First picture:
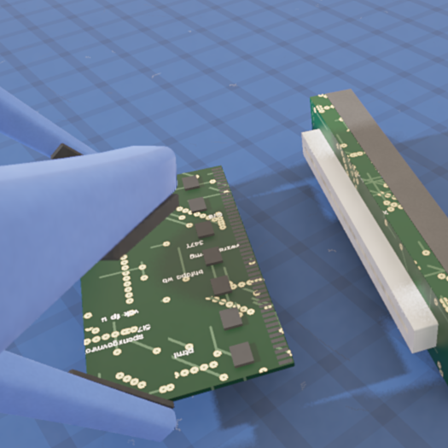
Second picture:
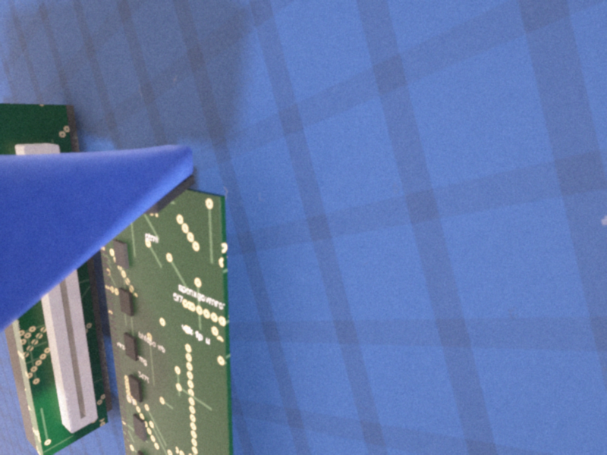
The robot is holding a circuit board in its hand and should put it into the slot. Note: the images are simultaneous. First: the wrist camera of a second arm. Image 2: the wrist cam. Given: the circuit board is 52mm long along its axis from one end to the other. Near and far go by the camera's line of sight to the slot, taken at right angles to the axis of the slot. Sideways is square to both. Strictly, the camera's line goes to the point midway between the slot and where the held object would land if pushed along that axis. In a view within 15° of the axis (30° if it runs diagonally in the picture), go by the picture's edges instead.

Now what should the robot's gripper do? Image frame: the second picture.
It's lined up and straight, so push it straight in.

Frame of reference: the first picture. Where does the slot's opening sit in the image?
[348, 225]

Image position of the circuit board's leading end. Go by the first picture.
[252, 249]

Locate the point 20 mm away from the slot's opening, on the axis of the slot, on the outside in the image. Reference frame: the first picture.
[289, 239]

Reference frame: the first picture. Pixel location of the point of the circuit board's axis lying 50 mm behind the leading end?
[89, 288]

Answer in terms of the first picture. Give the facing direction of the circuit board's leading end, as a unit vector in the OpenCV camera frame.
[0.94, -0.25, 0.23]

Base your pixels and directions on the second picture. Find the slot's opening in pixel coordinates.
[65, 300]

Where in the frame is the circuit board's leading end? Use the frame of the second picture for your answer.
[112, 331]

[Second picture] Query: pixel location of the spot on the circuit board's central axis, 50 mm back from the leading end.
[223, 403]

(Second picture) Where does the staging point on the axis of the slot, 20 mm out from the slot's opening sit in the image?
[93, 318]

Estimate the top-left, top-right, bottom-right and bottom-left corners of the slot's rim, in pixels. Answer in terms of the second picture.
[41, 165], [48, 164], [85, 411], [79, 414]

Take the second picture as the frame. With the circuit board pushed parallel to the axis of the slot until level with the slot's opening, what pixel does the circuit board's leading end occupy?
[65, 300]

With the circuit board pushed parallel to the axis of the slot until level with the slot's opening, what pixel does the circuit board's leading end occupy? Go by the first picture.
[348, 225]
